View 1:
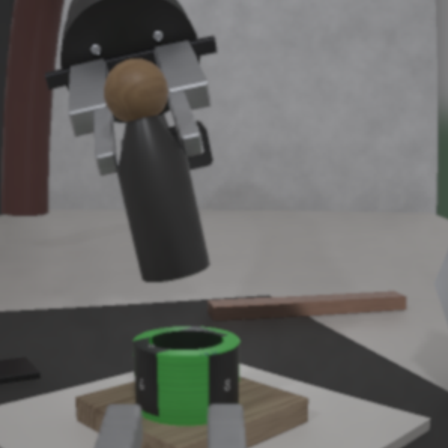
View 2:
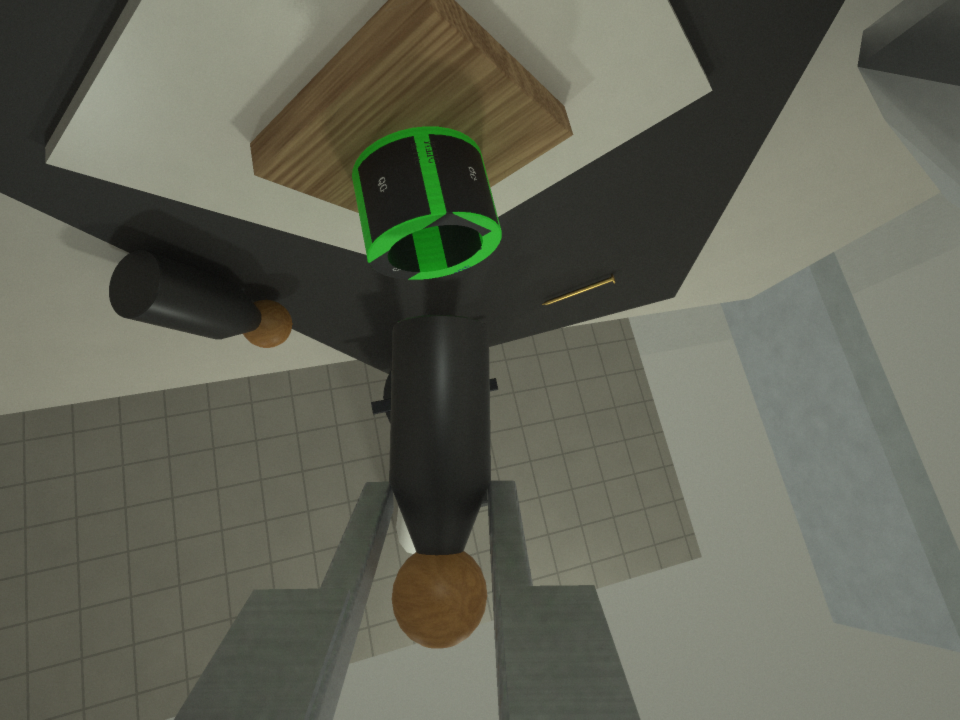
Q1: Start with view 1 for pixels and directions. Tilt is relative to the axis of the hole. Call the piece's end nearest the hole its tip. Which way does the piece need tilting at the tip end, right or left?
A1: Left
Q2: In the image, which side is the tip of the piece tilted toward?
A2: Right
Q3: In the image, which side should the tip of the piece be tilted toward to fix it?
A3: Left
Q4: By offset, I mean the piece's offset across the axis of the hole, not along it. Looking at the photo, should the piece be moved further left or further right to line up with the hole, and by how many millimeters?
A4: Further right, 3.6 mm
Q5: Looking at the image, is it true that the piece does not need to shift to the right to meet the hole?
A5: No
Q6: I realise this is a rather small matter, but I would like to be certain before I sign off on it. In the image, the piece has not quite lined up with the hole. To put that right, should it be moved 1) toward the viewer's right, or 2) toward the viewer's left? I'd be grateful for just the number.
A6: 1
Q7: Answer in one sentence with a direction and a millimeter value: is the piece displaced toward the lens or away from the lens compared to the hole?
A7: It is displaced 4.2 mm away from the lens.
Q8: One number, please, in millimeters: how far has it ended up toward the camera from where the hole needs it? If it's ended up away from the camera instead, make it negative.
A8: -4.2 mm
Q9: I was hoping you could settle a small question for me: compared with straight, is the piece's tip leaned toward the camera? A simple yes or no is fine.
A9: No
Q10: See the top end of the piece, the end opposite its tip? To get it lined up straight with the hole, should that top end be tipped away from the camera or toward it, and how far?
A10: Away from the camera, 3 degrees.
